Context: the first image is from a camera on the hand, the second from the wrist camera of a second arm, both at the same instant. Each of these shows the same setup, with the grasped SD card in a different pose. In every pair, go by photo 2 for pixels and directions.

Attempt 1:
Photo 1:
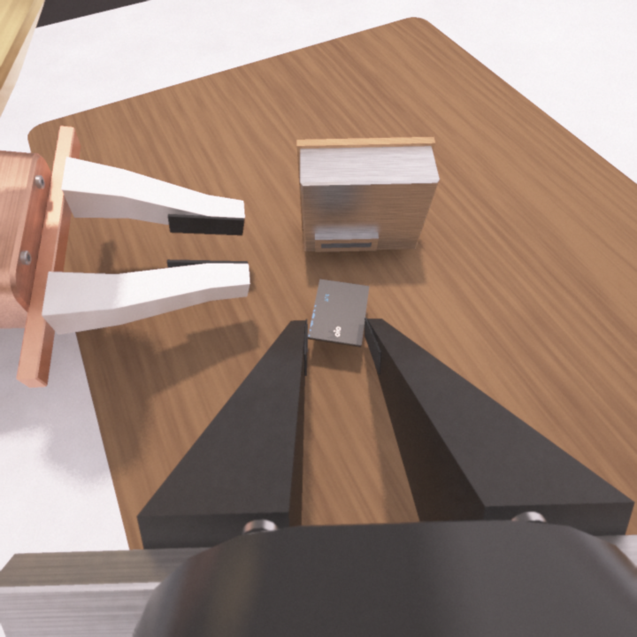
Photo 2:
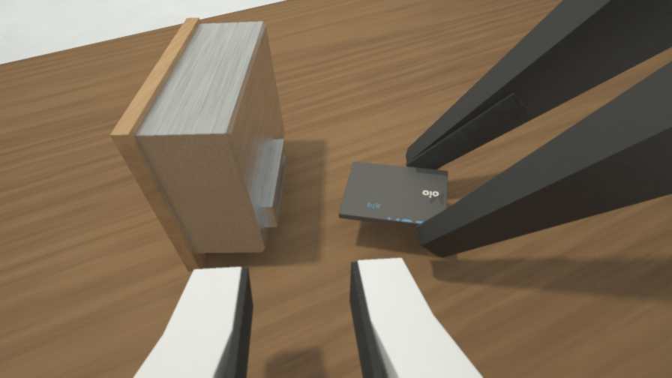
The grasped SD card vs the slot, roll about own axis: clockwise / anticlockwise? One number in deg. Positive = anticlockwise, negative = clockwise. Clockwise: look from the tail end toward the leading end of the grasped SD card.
0.0

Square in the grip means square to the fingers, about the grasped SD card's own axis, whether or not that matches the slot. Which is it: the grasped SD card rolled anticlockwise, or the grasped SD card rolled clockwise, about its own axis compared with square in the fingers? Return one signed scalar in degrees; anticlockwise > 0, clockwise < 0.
-0.1
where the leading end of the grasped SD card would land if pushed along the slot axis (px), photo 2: (280, 189)

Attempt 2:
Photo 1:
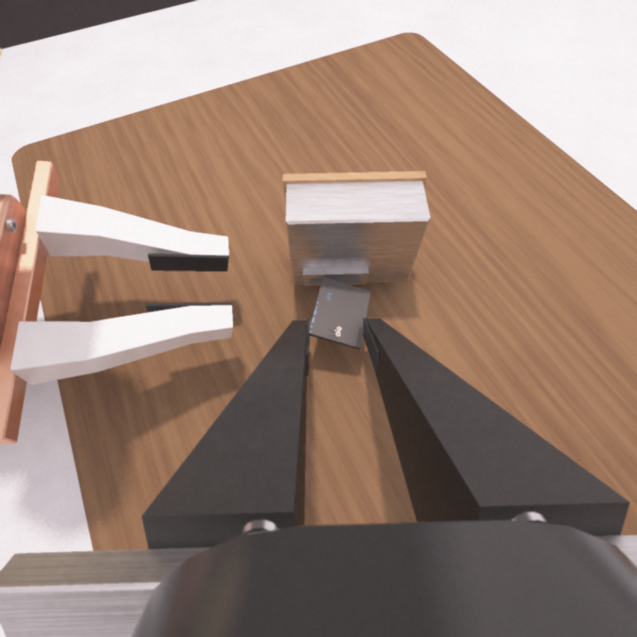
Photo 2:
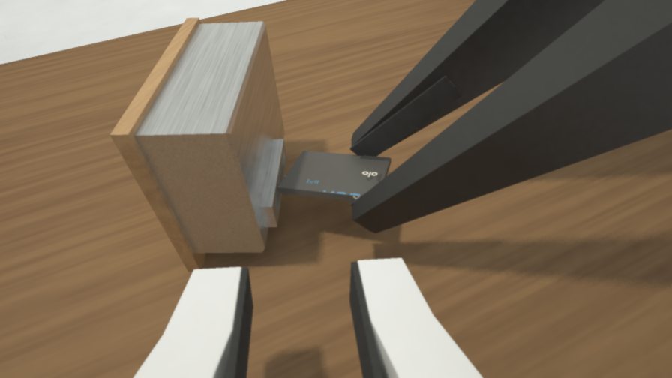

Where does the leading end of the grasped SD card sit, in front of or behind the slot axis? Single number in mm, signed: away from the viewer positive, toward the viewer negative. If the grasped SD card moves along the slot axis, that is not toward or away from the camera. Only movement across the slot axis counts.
4

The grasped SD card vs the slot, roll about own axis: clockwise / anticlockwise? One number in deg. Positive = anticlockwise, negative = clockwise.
-11.5

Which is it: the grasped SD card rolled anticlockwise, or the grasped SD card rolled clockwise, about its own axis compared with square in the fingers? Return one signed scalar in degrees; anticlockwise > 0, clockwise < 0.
-12.0
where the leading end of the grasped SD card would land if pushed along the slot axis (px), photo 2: (282, 170)
